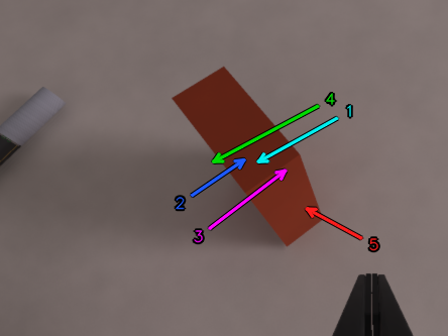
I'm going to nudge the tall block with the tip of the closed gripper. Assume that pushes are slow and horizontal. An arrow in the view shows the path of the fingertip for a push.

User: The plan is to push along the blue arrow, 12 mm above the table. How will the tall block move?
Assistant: It slides, and turns clockwise by about 20° (seen from above).
